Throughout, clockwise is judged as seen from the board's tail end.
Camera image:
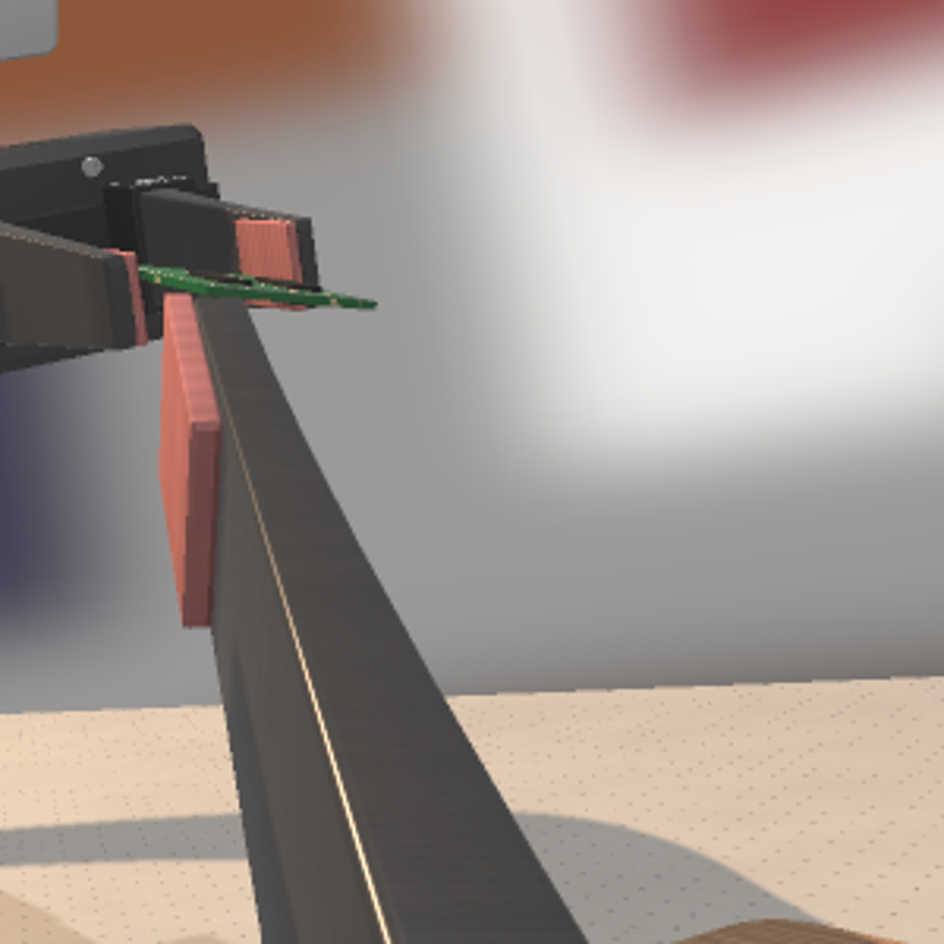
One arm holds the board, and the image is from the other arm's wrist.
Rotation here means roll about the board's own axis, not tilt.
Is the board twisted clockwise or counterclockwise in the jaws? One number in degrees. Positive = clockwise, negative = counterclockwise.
-15
